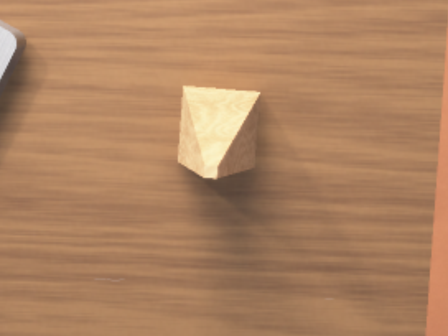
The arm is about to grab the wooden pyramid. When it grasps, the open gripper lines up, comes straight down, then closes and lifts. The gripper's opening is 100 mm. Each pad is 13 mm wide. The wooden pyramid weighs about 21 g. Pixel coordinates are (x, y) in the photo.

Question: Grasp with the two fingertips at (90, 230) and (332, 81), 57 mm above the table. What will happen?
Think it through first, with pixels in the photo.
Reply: Way in: clear.
The fingers overlap it by 24 mm from their tips.
Width at the pads: 17 mm
Once gripped, the pads press on it about 15° from head-on.
Weight: about 21 g
Center of mass: (217, 137), 0 mm horizontally from the middle of where it's gripped
The pads can hold that.
Answer: It's held firmly, and lifts cleanly.
